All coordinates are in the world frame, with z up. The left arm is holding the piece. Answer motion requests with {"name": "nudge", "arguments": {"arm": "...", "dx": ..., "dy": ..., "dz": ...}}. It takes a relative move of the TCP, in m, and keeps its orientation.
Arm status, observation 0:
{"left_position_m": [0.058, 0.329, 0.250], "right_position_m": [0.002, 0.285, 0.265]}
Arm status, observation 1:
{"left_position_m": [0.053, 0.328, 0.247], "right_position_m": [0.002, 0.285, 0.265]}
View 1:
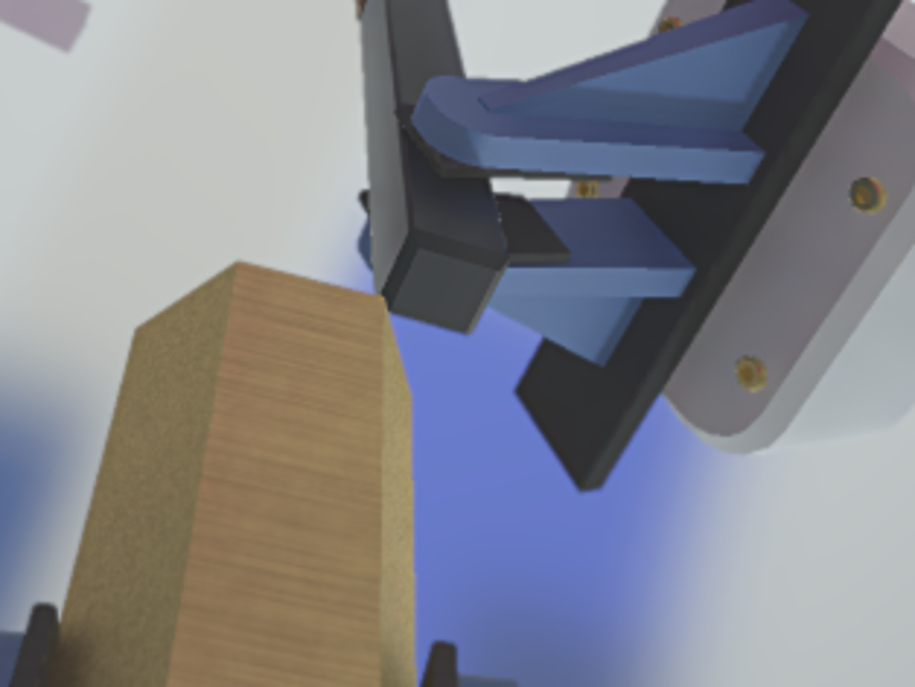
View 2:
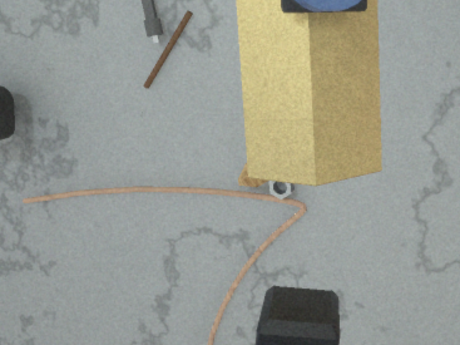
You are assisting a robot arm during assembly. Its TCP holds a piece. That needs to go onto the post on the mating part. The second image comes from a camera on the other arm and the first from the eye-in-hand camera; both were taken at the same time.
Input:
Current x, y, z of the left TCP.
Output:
[0.053, 0.328, 0.247]
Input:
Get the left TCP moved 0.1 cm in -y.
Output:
{"name": "nudge", "arguments": {"arm": "left", "dx": 0.000, "dy": -0.001, "dz": 0.000}}
